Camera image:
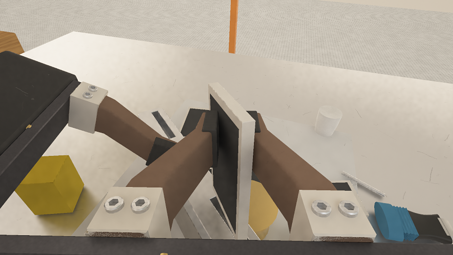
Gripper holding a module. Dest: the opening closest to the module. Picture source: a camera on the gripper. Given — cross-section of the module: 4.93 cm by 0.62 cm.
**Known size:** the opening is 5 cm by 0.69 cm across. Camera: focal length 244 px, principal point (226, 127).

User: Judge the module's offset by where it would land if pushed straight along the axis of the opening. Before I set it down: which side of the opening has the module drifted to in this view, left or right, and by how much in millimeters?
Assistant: Left, 3.4 millimeters

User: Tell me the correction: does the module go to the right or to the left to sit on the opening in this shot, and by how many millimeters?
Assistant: To the right, 3.4 millimeters

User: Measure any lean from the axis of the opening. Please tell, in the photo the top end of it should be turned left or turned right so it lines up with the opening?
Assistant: right

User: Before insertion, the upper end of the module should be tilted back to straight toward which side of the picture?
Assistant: Right

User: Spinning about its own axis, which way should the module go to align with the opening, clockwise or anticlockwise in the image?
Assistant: It should go anticlockwise.

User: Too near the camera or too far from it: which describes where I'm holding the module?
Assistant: Too far from it.

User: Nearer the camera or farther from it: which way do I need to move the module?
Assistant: Nearer the camera.

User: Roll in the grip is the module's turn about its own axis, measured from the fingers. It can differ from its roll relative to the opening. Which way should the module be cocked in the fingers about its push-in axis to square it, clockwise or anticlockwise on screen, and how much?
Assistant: clockwise, 22°

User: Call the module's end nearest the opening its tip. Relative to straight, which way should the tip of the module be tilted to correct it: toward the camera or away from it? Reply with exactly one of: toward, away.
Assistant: away

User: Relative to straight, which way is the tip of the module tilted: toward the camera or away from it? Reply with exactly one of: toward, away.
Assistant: toward
